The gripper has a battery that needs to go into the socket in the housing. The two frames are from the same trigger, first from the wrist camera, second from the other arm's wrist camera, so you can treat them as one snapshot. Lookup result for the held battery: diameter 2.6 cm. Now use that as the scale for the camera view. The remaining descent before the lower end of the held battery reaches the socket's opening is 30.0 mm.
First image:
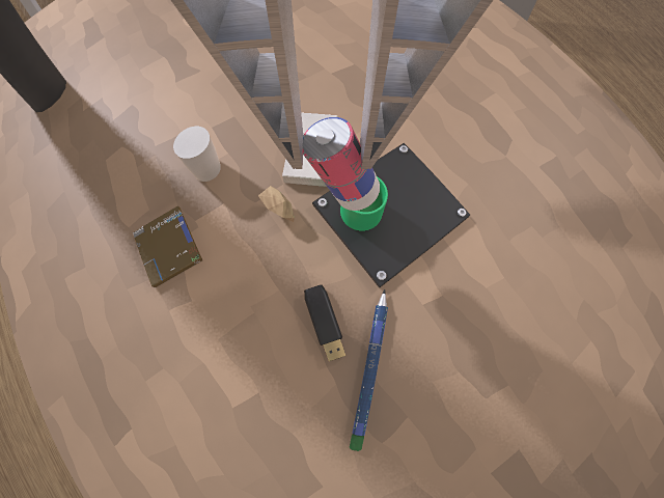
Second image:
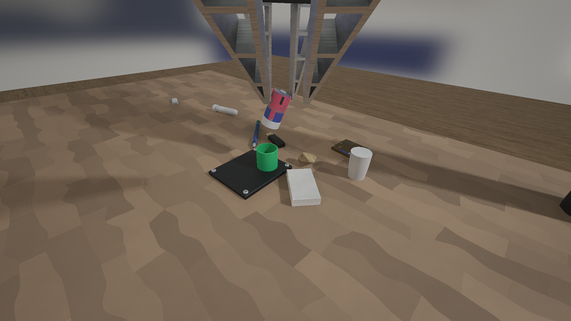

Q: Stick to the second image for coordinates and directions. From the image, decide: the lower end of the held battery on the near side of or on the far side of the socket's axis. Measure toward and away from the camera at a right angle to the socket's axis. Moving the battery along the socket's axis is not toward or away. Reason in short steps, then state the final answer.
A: The second image: lower end at (269, 124), socket at (267, 148)
The first image: lower end at (358, 190), socket at (364, 192)
Let g be the gap along the axis, d the offset away from the second image's camera, and s the offset to the right in the second image
s ≈ 4.8 mm
In the second image it looks 33.3 mm out along the axis: 0.87 g + 0.5 d = 33.3
In the first image it looks 0.6 mm out along the axis: 0.46 g - 0.89 d - 0.05 s = 0.6
Solving: g = 29.9 mm, d = 14.5 mm
=> far side
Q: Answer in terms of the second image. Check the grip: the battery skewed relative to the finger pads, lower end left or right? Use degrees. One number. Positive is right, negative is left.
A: -21
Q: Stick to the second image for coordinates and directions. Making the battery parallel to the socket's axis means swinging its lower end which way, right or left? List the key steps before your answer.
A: Lower end at (269, 124)
50 mm back along its center line: (283, 92)
If it were straight, that would be at (269, 89)
The difference has a component of 13.7 px right
At about 0.76 px/mm, that's 13.7 / 0.76 = 18.0 mm
Its top leans asin(18.0 / 50) = 21° that way, so its lower end points left
=> right
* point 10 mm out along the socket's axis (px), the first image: (366, 185)
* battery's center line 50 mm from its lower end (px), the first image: (325, 137)
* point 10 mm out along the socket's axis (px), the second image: (266, 142)
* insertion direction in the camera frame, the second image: [-0.02, 0.85, 0.53]
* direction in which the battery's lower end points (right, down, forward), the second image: [-0.38, 0.79, 0.48]
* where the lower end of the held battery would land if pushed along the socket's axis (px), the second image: (270, 143)
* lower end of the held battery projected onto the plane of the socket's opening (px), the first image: (354, 211)
